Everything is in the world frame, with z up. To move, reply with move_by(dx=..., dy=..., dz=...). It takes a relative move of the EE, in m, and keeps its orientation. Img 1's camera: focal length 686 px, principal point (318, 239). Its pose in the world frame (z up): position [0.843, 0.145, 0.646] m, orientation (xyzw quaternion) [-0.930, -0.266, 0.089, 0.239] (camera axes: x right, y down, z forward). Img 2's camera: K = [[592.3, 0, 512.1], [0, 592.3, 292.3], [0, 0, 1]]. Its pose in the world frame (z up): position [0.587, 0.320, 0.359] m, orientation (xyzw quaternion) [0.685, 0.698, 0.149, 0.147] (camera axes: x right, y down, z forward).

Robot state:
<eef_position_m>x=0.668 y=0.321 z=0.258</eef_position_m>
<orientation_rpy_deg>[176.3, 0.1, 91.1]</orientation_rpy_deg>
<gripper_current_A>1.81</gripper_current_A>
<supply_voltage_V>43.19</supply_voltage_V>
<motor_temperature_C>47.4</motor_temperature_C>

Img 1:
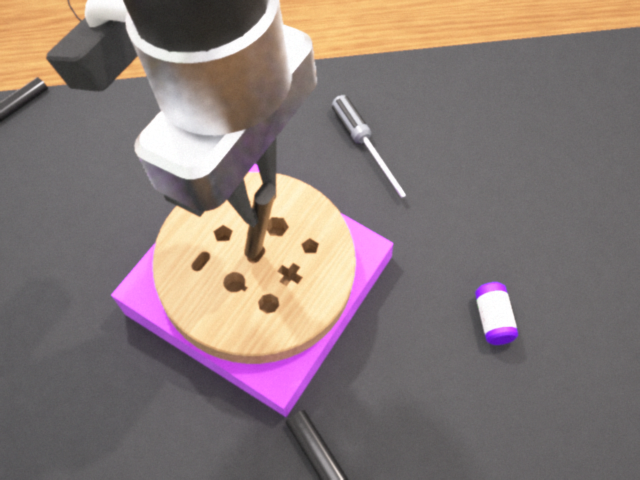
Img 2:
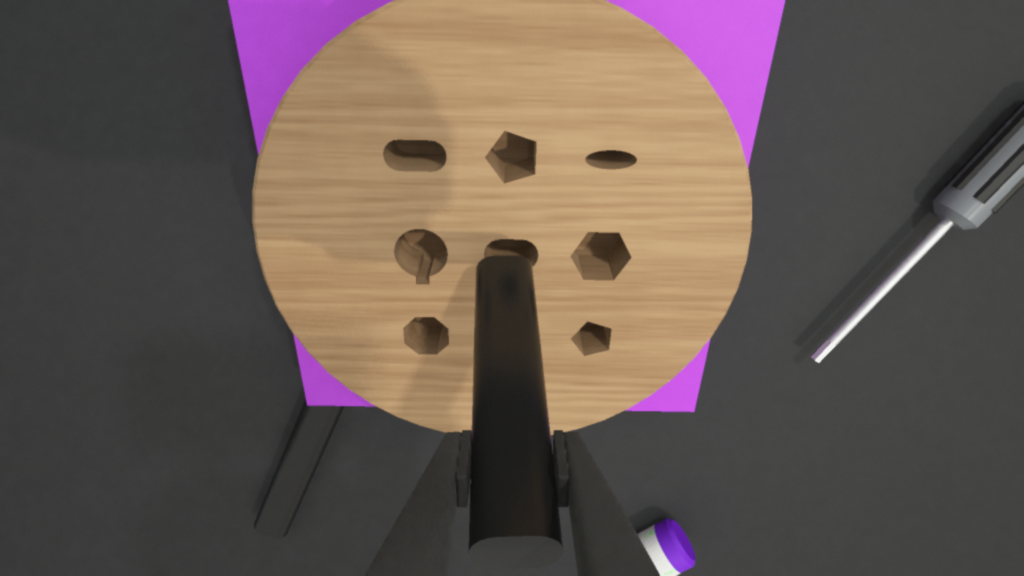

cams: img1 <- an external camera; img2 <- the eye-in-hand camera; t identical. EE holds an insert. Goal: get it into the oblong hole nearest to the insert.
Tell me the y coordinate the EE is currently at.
0.321

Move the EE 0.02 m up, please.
move_by(dx=0.000, dy=0.000, dz=0.020)

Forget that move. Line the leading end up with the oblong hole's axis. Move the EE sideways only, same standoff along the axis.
move_by(dx=0.000, dy=0.002, dz=0.000)
